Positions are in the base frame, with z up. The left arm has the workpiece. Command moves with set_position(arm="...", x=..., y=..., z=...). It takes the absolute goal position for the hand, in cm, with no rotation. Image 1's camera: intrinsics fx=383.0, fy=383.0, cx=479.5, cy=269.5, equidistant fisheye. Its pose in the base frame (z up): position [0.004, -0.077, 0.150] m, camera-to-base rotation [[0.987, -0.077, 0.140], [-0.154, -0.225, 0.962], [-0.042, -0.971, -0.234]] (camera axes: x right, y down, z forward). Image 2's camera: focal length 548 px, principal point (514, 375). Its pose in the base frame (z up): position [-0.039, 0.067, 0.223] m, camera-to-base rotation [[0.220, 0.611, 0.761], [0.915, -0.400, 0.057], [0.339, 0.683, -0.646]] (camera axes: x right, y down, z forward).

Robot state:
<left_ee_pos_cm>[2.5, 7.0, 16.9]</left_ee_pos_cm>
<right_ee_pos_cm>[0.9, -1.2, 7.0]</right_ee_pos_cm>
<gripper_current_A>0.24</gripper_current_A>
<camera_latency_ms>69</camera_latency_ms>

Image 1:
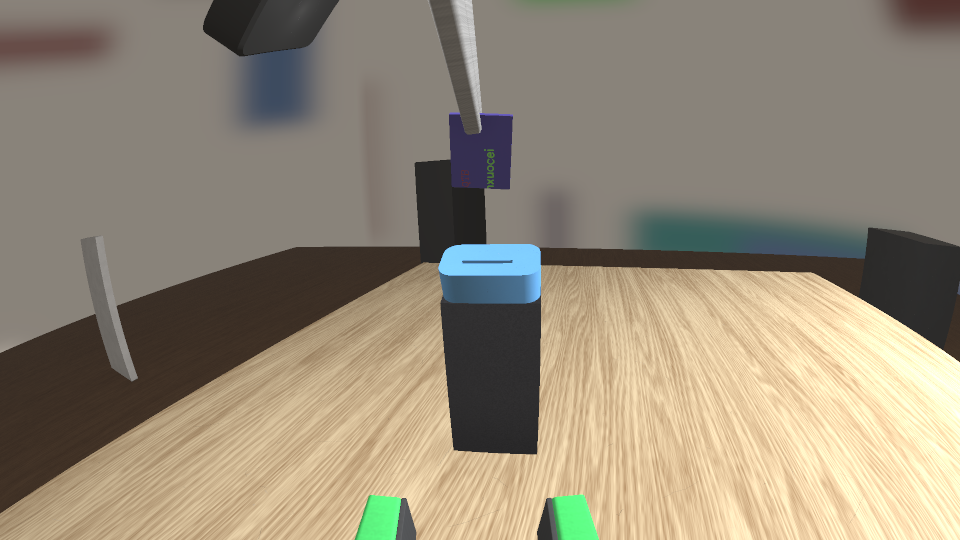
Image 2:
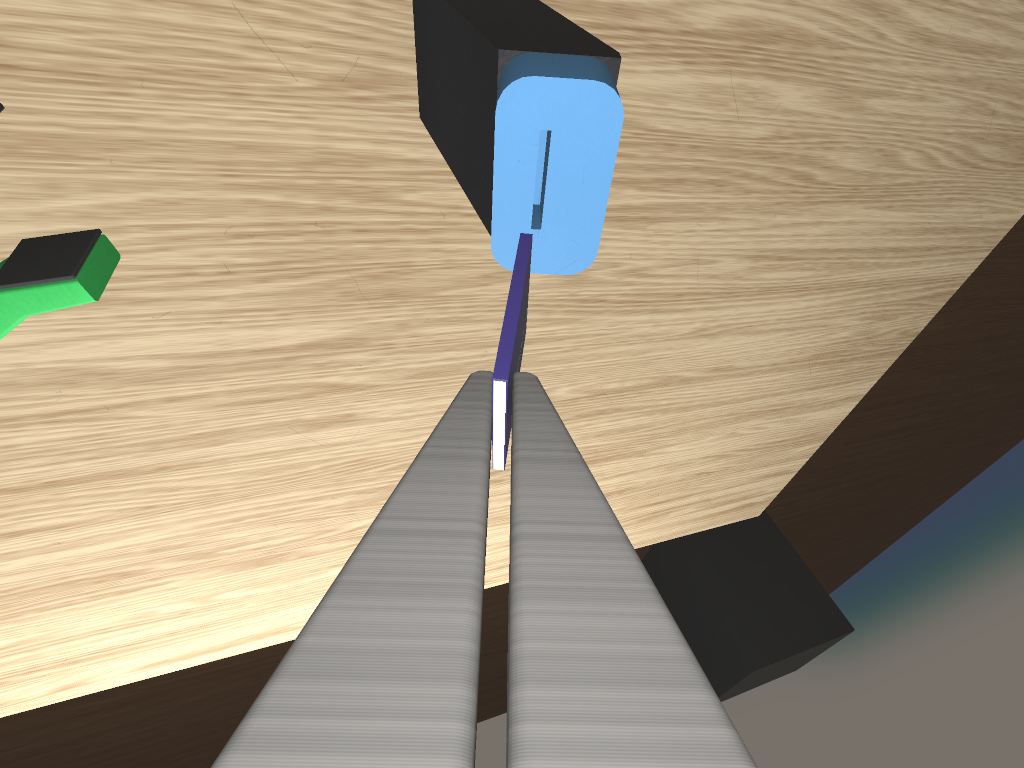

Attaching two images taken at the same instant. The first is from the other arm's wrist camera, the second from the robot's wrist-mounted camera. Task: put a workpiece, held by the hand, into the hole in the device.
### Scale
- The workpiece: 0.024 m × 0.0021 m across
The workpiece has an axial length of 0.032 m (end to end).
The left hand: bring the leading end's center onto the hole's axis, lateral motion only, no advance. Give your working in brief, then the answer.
Now at [2.5, 7.0, 16.9]
Move by [0.0, 0.4, 0.1]
x: 2.5 + 0.0 = 2.5
y: 7.0 + 0.4 = 7.4
z: 16.9 + 0.1 = 17.0
=> set_position(arm="left", x=2.5, y=7.4, z=17.0)
